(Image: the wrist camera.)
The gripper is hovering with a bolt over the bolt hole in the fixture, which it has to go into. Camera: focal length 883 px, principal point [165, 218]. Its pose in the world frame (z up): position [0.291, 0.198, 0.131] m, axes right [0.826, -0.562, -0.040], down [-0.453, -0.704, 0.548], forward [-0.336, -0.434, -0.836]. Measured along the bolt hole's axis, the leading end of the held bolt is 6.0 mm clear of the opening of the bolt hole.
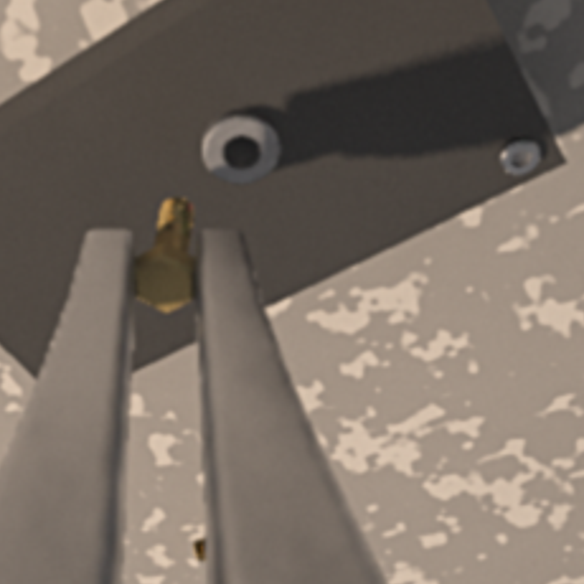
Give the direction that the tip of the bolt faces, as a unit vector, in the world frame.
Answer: [0.03, -0.08, -1.00]

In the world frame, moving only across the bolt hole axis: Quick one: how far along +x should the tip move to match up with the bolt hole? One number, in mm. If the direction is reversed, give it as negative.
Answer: +11.2

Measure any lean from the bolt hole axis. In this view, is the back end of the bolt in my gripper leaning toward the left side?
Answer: Yes

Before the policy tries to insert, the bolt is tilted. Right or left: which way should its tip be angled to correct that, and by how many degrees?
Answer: Left, 4 degrees

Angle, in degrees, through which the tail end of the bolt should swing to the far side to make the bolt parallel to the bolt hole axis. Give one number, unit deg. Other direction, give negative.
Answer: +3

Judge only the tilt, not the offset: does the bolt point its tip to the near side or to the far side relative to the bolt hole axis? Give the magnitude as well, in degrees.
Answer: 3 degrees to the far side

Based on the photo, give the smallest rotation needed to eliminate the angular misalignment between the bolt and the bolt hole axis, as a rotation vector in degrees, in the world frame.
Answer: [5, 2, 0]

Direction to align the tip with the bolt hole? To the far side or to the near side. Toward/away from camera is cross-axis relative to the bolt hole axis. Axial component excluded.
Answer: Near side

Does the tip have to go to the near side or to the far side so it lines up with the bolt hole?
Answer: Near side

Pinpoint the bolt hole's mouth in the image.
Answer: [241, 152]

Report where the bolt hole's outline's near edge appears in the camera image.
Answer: [241, 134]

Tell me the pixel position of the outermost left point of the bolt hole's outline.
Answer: [221, 152]

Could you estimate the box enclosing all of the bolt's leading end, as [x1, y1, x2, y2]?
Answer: [162, 196, 194, 225]

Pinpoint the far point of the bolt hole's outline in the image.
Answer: [241, 169]

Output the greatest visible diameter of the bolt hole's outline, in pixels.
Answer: 40

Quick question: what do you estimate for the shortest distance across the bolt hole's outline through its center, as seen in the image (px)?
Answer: 35

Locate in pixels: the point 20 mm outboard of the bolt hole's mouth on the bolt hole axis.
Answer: [246, 228]

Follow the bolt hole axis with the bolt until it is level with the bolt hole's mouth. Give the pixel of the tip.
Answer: [179, 189]
